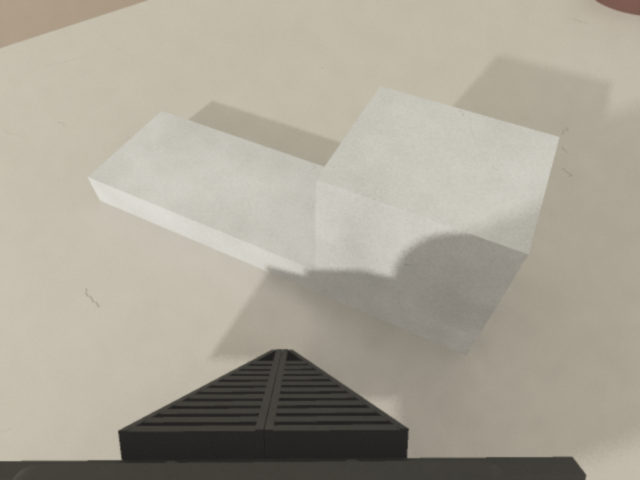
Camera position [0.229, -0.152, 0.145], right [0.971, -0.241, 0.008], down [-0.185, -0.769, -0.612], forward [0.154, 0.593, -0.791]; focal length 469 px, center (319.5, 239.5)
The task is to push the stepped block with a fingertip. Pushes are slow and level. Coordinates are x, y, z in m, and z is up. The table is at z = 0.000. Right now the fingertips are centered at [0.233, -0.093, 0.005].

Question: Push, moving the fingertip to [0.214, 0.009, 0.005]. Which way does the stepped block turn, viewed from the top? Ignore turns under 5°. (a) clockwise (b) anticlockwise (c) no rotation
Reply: a

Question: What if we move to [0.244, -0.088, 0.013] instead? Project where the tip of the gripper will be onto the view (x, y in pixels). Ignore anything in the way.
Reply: [311, 333]
